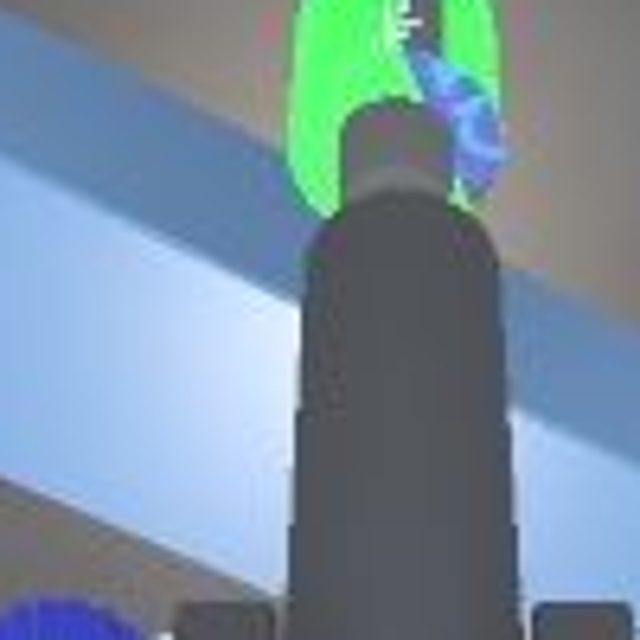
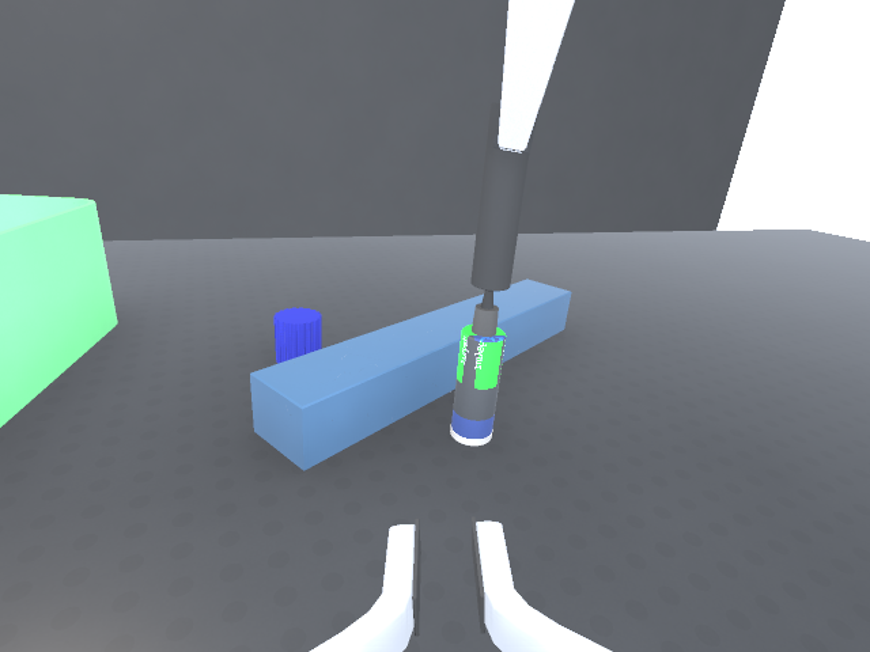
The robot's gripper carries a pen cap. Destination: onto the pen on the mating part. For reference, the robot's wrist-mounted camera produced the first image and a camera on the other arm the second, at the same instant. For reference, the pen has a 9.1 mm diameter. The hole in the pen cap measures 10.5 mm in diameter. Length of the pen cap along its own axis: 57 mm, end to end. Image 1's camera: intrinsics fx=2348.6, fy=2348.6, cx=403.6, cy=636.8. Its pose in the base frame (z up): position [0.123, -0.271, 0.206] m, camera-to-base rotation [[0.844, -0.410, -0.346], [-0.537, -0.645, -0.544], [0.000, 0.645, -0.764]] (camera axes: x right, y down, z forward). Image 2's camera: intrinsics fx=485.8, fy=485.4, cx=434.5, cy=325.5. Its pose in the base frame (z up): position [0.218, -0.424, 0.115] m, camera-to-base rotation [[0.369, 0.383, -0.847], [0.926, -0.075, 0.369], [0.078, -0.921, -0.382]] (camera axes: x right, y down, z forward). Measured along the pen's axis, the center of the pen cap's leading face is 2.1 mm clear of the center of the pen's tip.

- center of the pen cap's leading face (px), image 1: (402, 274)
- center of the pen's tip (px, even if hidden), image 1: (394, 260)
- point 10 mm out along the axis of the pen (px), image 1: (393, 338)
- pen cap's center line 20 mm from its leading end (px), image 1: (402, 441)
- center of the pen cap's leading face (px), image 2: (490, 284)
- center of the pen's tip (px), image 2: (489, 290)
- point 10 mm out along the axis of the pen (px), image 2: (492, 262)
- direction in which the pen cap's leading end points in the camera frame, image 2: [-0.08, 0.92, 0.38]
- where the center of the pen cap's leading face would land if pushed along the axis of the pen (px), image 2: (489, 290)
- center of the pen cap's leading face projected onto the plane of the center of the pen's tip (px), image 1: (402, 258)
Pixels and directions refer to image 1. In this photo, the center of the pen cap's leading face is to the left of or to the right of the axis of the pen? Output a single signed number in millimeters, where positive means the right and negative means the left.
+0.5
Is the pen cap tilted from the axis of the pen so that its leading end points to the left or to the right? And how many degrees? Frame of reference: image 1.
0 degrees
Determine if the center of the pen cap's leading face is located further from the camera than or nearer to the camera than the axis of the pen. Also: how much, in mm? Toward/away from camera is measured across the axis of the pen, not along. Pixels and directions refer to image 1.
0.2 mm nearer
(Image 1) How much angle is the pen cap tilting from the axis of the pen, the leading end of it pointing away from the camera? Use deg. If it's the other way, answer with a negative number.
0
